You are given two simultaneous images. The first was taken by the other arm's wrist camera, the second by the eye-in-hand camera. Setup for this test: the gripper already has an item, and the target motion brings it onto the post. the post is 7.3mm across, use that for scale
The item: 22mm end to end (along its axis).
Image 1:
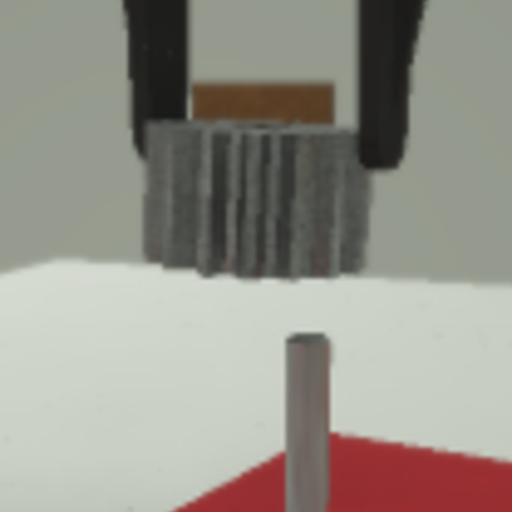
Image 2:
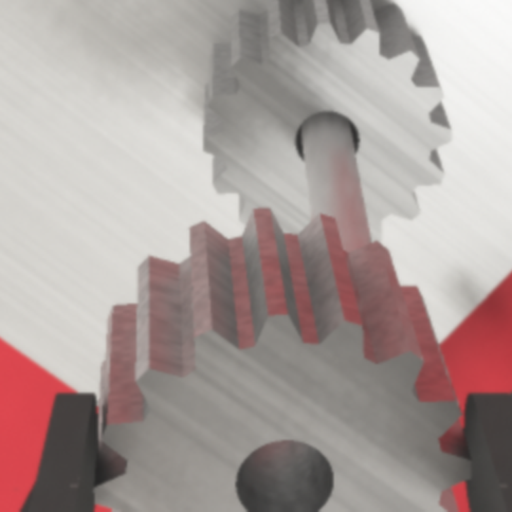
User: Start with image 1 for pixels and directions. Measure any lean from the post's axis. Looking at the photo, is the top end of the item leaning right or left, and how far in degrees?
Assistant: Right, 3°
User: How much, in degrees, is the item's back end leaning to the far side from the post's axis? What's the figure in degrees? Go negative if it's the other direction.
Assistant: -1
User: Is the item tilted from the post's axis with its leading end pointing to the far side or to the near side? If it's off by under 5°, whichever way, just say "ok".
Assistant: ok
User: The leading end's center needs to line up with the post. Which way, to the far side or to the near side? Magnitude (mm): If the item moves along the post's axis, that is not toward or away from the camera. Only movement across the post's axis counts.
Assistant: 4.5 mm to the near side
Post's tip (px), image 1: [308, 336]
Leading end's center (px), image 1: [253, 261]
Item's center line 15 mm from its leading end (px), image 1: [257, 168]
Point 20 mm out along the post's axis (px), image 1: [310, 211]
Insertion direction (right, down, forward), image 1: [0.01, 0.98, 0.20]
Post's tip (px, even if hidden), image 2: [352, 303]
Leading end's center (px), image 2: [268, 357]
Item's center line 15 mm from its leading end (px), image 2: [279, 441]
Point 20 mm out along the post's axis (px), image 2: [367, 403]
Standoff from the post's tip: 11.5 mm
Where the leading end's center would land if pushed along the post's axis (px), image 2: [265, 303]
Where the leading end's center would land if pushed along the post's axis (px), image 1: [253, 330]
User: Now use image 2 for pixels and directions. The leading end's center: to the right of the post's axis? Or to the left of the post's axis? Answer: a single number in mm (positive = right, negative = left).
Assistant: -10.1
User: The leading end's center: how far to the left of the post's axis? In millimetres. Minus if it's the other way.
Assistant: 10.1
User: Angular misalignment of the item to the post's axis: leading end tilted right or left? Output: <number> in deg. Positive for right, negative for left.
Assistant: -3
